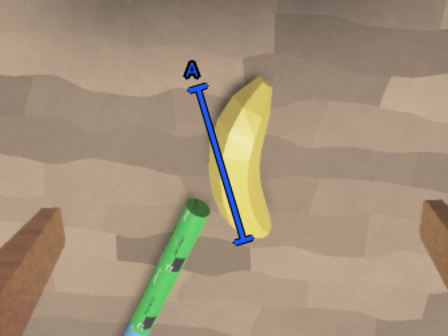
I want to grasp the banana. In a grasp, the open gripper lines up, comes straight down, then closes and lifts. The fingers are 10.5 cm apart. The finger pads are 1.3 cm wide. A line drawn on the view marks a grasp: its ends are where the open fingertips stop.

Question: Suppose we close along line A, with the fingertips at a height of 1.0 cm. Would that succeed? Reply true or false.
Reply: false
